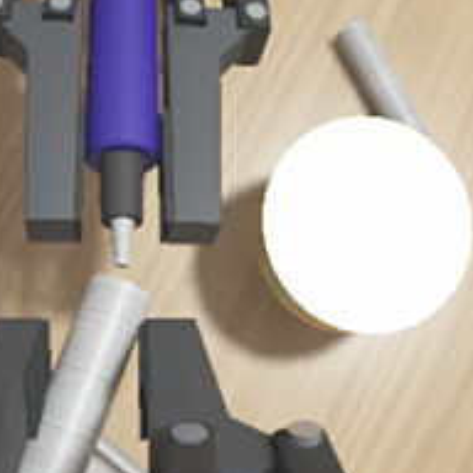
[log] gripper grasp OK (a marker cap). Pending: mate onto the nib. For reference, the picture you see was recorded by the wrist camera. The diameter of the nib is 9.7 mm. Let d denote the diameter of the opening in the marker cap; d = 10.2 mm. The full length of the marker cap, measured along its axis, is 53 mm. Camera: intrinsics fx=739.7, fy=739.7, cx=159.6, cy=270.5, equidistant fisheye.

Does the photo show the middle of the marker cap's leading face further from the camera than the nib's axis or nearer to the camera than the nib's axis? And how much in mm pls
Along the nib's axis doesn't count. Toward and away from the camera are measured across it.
1.8 mm nearer
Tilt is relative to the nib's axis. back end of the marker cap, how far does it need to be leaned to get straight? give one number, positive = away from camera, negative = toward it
-4°
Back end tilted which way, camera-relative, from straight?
Away from the camera.
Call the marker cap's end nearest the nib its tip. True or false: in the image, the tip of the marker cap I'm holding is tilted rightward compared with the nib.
True
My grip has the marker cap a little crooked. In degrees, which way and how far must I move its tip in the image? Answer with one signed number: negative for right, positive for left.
21°
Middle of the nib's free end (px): x=122, y=265
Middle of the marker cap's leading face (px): x=122, y=287
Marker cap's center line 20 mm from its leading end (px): x=84, y=383
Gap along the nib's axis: 5.1 mm
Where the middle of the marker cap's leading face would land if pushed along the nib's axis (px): x=122, y=262
